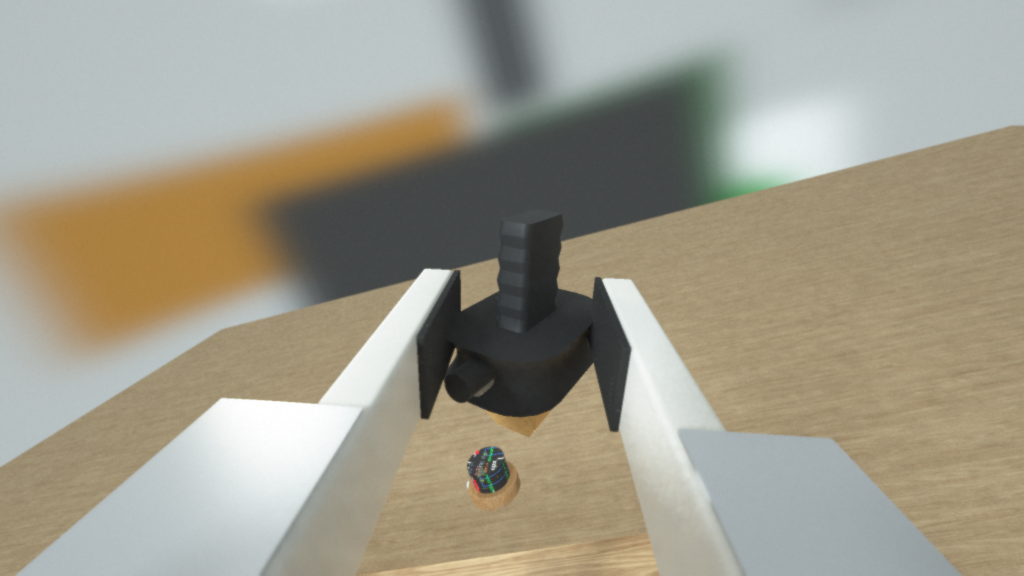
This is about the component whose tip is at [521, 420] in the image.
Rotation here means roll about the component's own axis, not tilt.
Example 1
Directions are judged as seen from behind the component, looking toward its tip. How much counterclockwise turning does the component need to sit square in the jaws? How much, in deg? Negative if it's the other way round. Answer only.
28

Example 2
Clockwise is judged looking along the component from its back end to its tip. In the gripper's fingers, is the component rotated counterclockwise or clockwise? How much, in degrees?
28° clockwise

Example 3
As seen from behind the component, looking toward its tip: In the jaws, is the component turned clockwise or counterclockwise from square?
Clockwise
